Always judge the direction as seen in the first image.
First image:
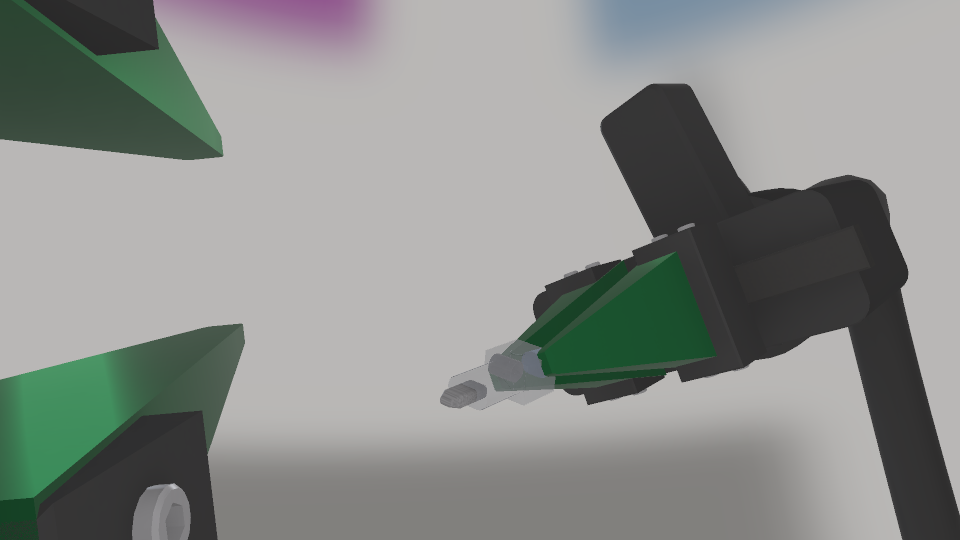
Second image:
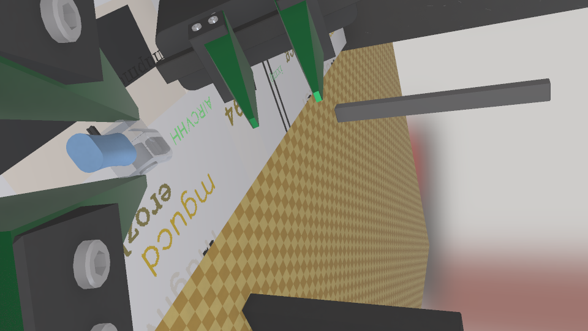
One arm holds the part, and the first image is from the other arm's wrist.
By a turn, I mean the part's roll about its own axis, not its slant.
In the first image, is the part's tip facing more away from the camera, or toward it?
Toward
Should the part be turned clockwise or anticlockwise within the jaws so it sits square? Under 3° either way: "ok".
Anticlockwise
